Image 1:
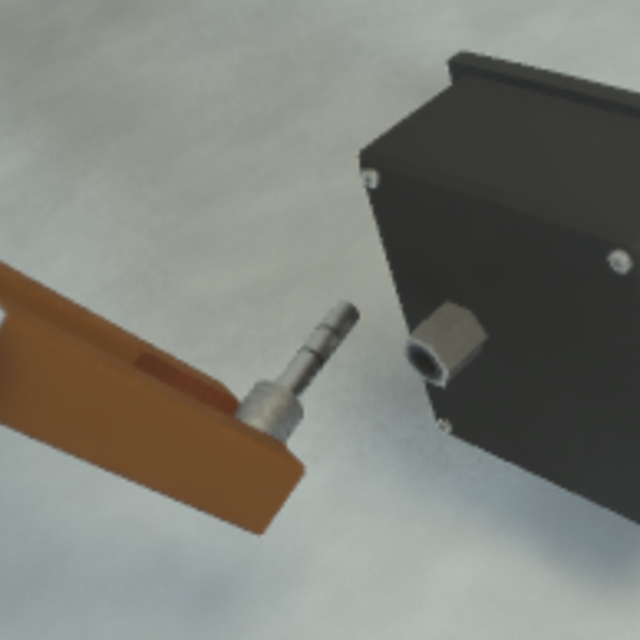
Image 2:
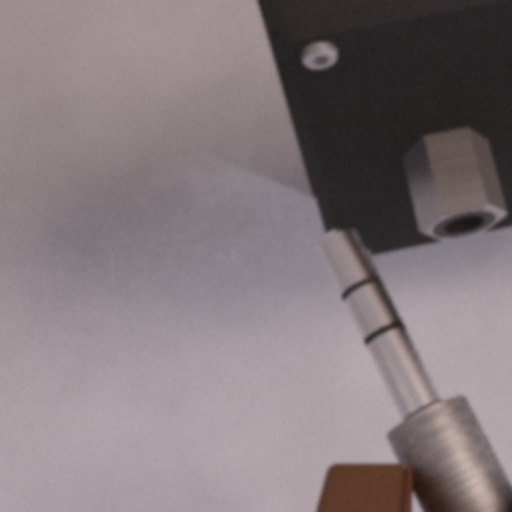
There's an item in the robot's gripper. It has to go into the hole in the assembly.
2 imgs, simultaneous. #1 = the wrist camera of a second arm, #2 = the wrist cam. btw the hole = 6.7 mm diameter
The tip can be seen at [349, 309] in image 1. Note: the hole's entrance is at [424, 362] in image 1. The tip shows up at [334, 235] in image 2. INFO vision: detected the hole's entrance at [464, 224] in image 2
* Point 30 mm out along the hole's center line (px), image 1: [330, 451]
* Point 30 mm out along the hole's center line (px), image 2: [510, 410]
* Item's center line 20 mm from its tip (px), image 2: [394, 353]
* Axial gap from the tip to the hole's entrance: 1 mm
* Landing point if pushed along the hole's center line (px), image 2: [333, 231]
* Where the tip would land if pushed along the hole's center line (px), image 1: [351, 307]
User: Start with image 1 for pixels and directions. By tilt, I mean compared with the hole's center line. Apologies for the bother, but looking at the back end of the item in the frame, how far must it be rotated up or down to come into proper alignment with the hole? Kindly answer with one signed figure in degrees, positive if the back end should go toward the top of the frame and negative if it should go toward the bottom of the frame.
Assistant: +10°
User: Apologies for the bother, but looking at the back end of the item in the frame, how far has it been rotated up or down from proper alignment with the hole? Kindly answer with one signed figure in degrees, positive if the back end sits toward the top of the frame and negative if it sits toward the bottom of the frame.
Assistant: -10°
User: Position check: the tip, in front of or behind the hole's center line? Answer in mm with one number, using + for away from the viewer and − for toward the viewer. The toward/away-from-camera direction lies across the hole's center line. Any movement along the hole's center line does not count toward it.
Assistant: 8
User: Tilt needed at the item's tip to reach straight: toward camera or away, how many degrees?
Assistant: Toward, 10°
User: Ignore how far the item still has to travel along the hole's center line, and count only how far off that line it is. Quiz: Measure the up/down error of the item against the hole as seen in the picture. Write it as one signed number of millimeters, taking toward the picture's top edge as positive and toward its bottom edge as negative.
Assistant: +20 mm
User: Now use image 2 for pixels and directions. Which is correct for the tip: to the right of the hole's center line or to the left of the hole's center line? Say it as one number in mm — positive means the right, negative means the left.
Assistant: -19
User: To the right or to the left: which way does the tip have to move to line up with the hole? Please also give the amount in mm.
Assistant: 19 mm right
